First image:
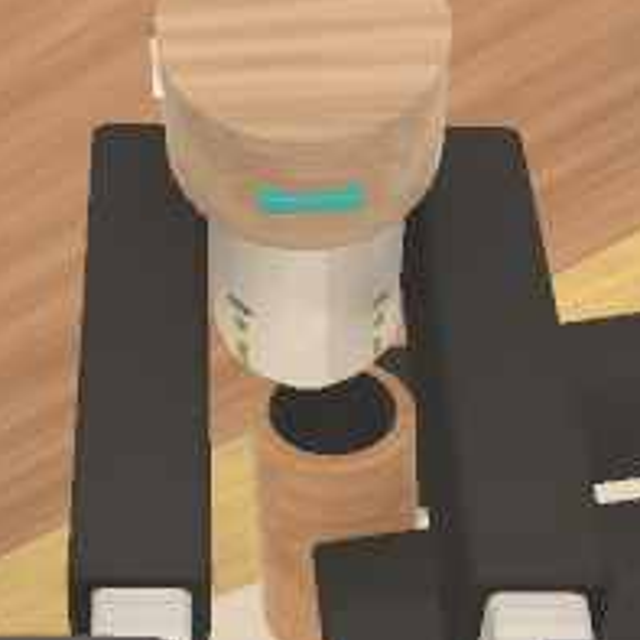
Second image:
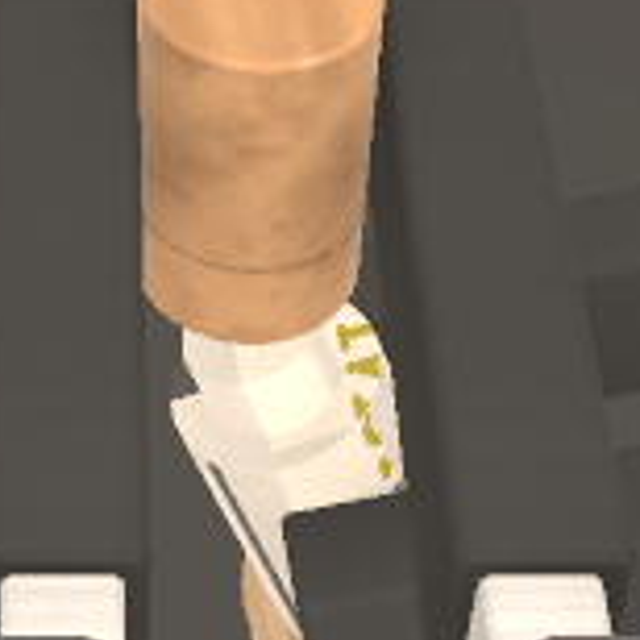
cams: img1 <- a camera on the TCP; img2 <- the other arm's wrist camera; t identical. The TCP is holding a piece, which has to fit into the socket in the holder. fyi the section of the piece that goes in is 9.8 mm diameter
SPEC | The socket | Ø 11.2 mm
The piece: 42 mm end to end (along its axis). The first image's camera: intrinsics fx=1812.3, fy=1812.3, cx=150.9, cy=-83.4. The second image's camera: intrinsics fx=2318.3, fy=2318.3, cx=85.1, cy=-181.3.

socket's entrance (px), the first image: (332, 409)
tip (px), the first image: (307, 338)
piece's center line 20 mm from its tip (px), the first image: (304, 205)
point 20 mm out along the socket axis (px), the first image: (324, 222)
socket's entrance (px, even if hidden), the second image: (246, 261)
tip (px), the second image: (248, 326)
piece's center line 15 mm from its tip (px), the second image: (312, 453)
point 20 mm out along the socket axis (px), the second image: (235, 455)
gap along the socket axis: 8.6 mm
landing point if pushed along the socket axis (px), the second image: (253, 238)
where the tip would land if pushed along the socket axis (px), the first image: (311, 416)

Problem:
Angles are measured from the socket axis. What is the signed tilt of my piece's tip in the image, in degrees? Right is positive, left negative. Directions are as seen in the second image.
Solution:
-19.8°

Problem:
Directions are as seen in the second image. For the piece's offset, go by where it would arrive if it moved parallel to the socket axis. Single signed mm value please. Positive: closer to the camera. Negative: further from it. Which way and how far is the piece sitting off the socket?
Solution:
-2.0

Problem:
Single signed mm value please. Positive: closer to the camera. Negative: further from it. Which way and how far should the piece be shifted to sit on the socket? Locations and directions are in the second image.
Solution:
2.0

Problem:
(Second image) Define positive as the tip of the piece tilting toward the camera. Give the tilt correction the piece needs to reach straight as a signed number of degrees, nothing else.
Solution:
-3.3

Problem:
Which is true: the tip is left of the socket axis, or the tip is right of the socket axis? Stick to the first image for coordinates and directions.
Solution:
left
